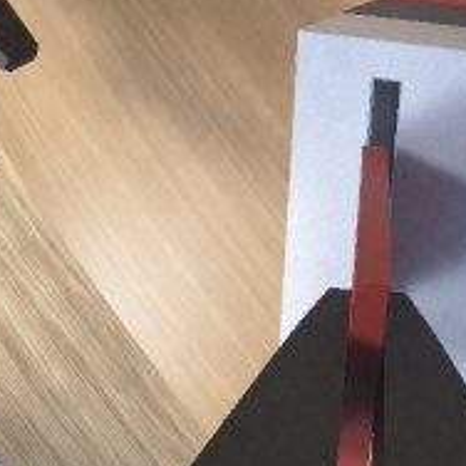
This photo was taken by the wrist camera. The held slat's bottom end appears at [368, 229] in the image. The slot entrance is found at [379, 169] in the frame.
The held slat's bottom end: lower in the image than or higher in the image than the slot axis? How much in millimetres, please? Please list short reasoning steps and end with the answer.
Leading end at [368, 229], slot at [379, 169]
Gap along the axis ≈ 2.9 mm
Pushed straight in, it lands at [371, 225]
Its miss has a component of 56.5 px down in the image
Scale that way ≈ 3.81 px/mm
Offset = 56.5 / 3.81 = 14.8 mm
Answer: lower, 14.8 mm
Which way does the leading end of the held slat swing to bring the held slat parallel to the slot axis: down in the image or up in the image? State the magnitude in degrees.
down, 3 degrees
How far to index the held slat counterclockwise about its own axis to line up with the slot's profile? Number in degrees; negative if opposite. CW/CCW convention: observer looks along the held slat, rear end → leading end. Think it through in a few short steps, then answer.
Across its leading end, its midline runs from [356, 228] to [380, 230]
Matched to the slot, that would run from [356, 228] to [380, 230]
So it's rolled about 0°
Answer: 0
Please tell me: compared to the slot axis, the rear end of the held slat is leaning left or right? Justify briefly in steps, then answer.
Leading end at [368, 229]
50 mm back along its center line: [363, 338]
If it were straight, that would be at [299, 318]
The difference has a component of 62.7 px right
At about 5.02 px/mm, that's 62.7 / 5.02 = 12.5 mm
Its rear end leans asin(12.5 / 50) = 14° that way, so its leading end points left
Answer: right
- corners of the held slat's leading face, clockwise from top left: [362, 144], [387, 146], [372, 306], [349, 304]
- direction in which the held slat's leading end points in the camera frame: [0.14, -0.34, 0.93]
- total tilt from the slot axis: 15 degrees
